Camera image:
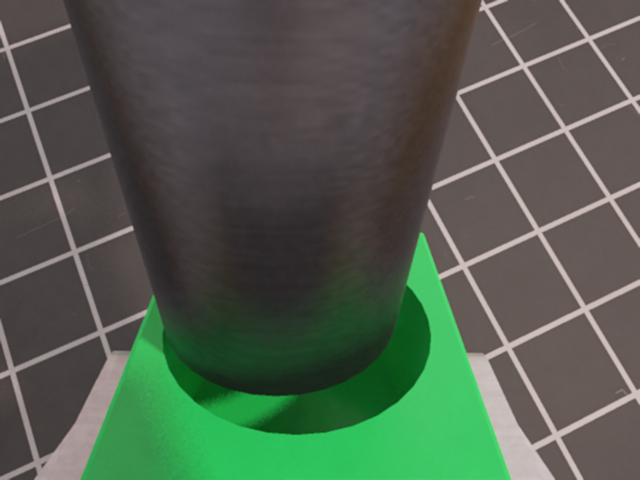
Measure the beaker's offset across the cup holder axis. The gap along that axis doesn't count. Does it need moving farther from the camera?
No.

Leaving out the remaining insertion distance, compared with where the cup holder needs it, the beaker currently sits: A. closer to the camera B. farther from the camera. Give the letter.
B

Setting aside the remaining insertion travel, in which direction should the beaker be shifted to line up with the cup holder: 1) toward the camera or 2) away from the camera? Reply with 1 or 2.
1

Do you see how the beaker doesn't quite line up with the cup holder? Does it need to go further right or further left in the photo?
It needs to go further right.

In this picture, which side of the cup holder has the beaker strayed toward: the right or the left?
It has strayed toward the left.

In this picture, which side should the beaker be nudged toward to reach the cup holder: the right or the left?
It should be nudged toward the right.
